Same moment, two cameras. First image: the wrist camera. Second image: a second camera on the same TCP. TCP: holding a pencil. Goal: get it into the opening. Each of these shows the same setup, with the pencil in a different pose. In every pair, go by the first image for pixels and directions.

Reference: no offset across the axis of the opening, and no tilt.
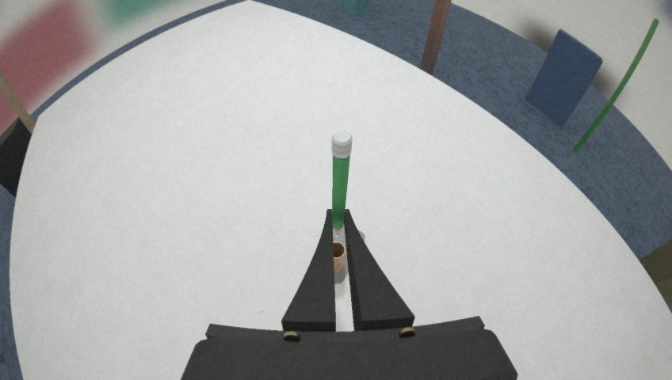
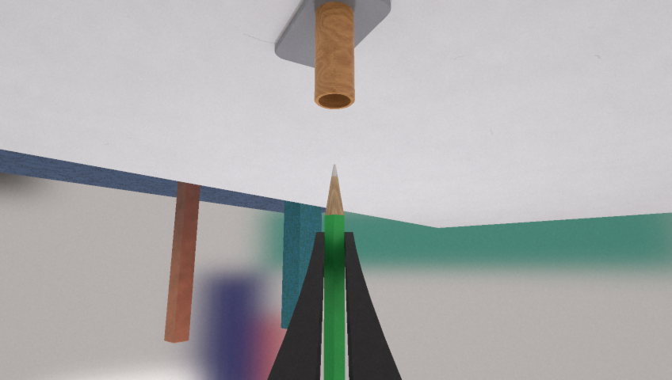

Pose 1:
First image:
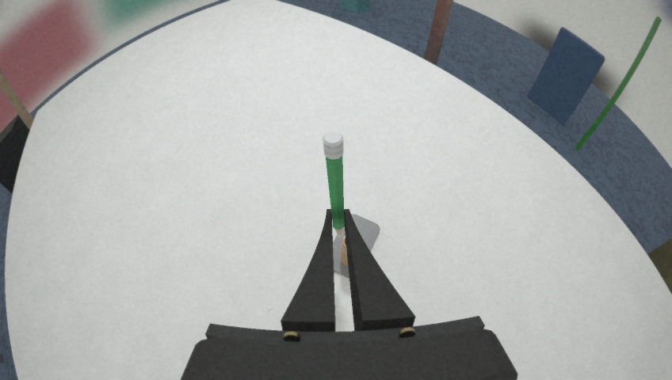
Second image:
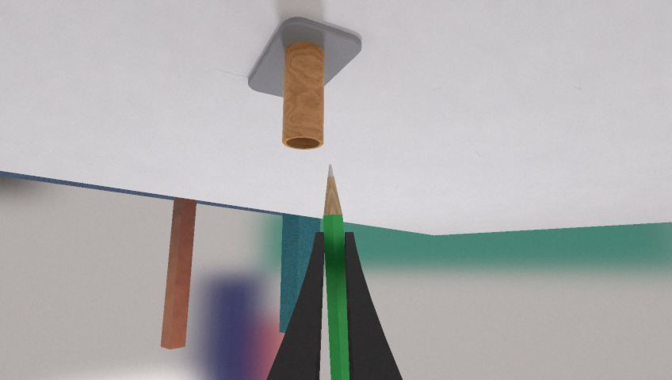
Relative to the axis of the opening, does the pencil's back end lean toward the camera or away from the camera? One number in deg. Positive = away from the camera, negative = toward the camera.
-1
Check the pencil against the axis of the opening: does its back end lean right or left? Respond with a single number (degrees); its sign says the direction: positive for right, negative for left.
-3
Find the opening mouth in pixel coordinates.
x=353, y=241
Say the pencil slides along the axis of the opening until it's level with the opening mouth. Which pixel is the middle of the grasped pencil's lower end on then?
x=339, y=241

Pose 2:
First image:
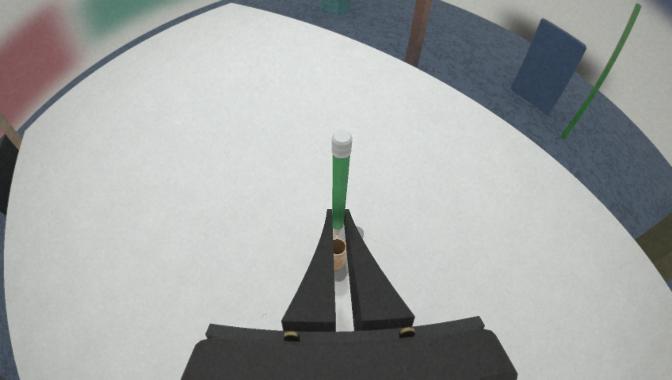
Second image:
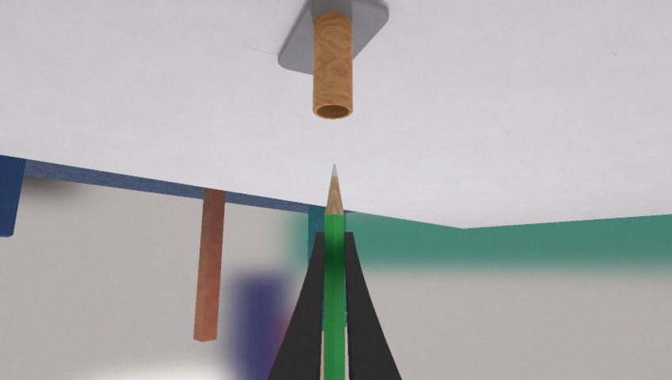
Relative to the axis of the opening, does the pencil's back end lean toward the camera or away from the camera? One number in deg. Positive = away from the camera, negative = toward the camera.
0
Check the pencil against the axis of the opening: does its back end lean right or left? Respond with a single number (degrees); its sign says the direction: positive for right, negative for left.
0
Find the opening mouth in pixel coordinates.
x=337, y=246
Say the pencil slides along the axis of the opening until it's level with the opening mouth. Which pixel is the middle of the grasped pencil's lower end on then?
x=336, y=248

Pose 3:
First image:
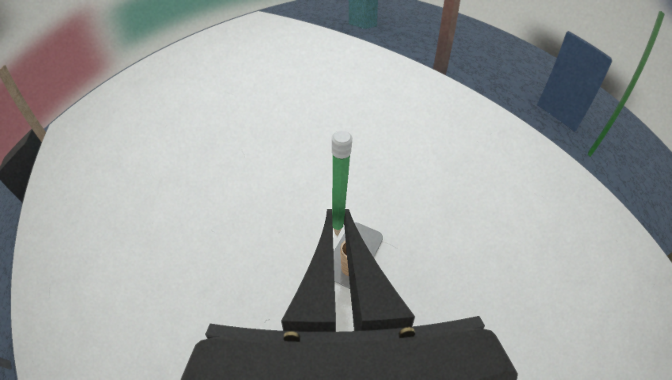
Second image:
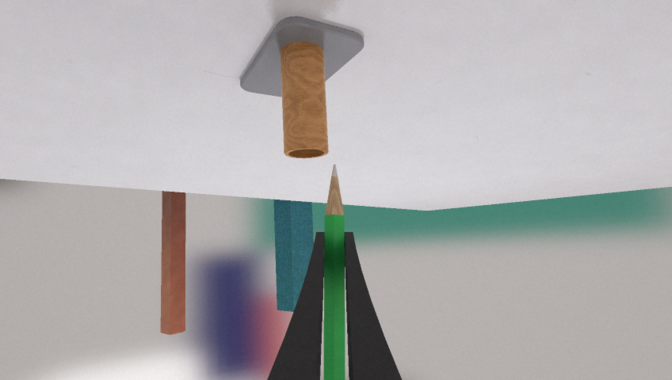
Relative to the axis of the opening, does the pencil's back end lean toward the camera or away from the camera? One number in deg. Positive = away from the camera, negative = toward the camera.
-4
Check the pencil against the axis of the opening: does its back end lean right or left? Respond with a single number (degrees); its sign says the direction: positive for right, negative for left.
3
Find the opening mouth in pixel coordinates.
x=351, y=248
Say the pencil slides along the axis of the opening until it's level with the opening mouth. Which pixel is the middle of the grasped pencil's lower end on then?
x=337, y=238

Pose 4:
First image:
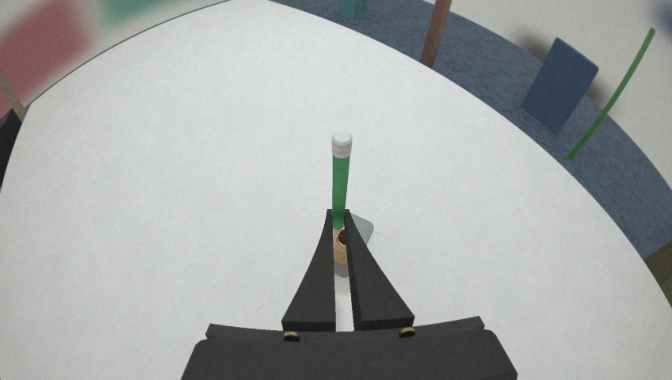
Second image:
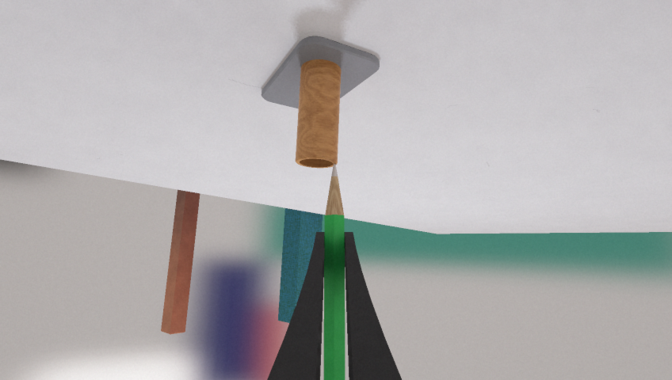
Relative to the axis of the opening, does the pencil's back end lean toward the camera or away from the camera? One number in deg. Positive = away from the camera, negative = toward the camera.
-2
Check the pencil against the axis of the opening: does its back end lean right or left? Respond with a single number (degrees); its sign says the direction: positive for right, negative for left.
-2
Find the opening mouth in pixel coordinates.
x=346, y=236
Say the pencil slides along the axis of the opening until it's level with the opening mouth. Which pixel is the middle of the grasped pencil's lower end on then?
x=336, y=237
